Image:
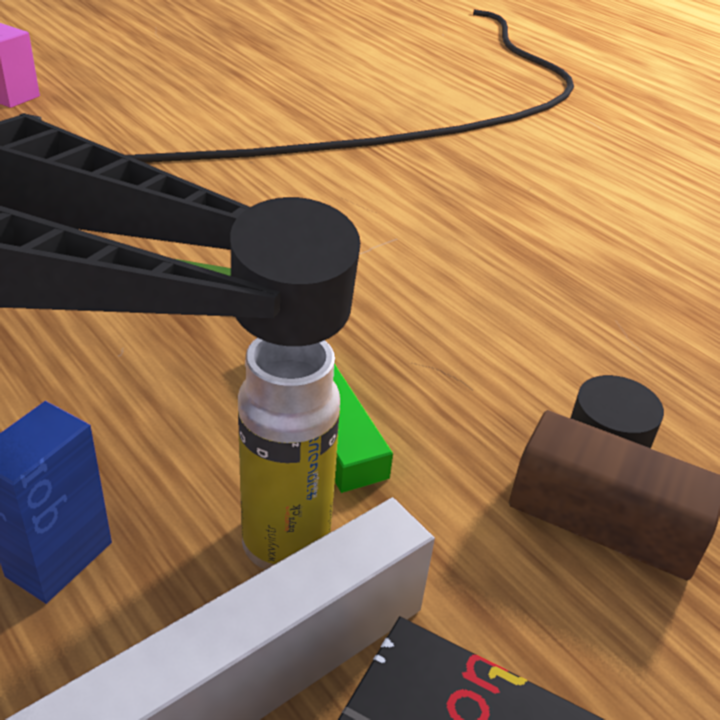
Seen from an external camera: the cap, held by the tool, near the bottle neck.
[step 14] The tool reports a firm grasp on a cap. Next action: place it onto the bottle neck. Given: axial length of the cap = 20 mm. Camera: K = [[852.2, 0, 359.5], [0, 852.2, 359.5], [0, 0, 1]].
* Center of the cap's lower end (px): (291,302)
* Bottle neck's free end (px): (290,355)
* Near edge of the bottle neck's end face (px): (289,383)
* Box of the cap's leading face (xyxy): [230, 261, 350, 347]
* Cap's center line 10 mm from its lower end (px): (293,271)
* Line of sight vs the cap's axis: 44°
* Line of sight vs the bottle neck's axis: 51°
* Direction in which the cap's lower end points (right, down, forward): [-0.11, 0.65, 0.75]
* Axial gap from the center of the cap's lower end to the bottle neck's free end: 16.2 mm
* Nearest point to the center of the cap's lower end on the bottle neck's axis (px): (291,302)
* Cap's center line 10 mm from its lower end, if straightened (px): (292,266)
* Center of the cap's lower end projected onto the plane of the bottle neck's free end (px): (290,355)
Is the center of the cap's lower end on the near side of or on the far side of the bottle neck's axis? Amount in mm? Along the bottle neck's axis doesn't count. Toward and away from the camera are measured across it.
Near side, 0.1 mm
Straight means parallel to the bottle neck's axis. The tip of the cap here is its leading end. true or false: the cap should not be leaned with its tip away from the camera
true
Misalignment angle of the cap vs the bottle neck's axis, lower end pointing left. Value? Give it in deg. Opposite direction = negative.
+2
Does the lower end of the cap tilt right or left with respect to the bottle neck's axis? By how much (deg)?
Left, 2°
